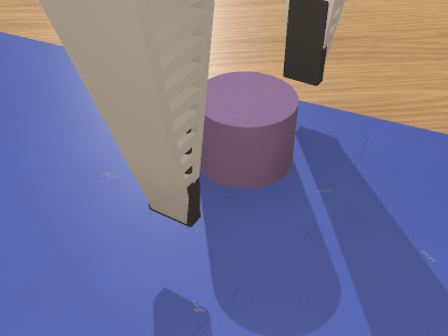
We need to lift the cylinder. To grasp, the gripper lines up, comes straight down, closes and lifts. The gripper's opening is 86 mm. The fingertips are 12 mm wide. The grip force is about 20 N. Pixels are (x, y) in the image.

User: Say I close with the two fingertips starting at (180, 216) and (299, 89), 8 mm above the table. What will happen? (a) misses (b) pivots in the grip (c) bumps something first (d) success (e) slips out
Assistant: d
